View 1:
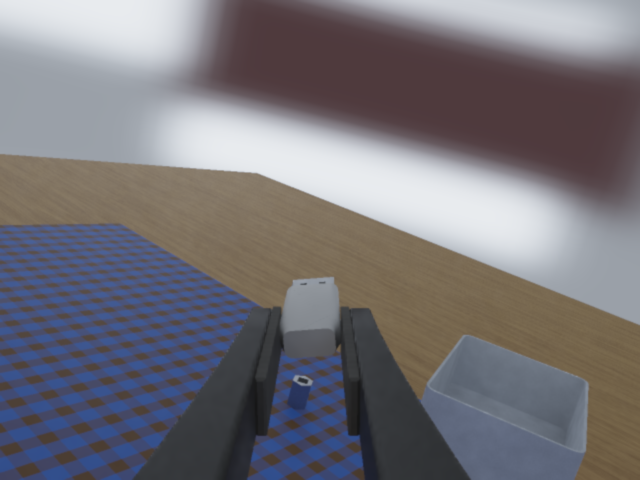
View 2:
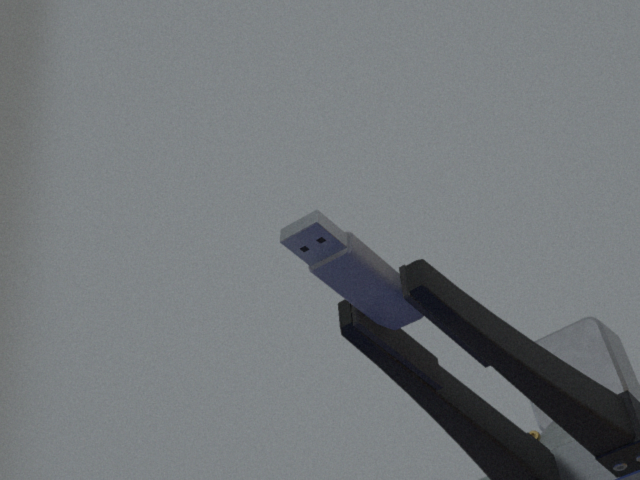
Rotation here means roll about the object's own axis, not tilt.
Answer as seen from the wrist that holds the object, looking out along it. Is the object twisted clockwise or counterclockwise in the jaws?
counterclockwise

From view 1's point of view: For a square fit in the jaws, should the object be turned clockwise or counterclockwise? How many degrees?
clockwise, 5 degrees

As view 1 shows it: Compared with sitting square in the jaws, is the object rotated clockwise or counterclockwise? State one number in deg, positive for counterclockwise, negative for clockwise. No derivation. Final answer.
5
